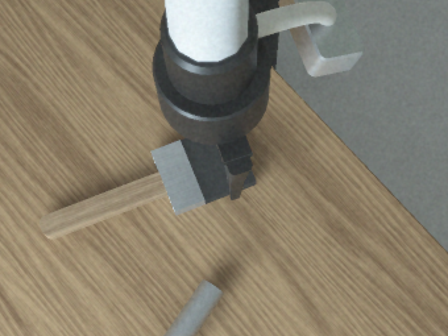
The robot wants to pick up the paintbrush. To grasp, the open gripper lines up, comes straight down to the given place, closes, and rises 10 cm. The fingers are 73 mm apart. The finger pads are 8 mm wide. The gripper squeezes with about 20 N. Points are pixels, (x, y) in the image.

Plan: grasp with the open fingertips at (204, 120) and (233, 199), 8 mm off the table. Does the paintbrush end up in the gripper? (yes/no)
yes
